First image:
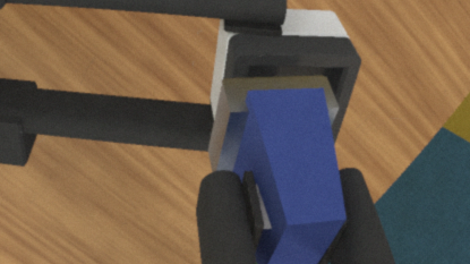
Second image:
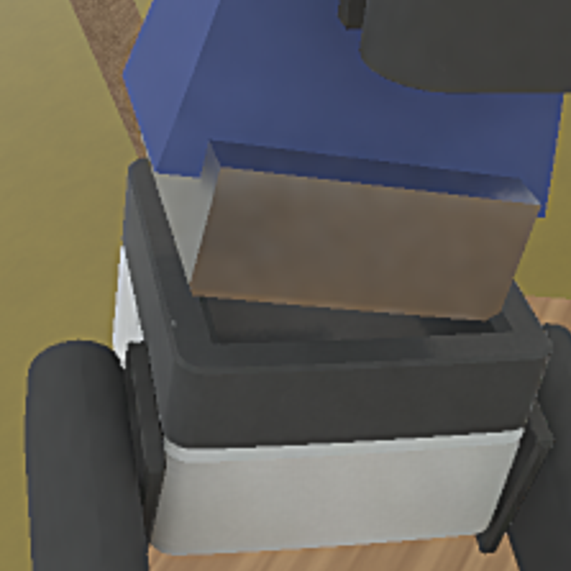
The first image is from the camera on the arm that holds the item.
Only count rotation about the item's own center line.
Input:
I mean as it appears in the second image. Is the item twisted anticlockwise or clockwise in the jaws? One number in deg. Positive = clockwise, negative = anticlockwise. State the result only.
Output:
0

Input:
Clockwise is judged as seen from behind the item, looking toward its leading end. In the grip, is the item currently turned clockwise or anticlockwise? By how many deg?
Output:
0°
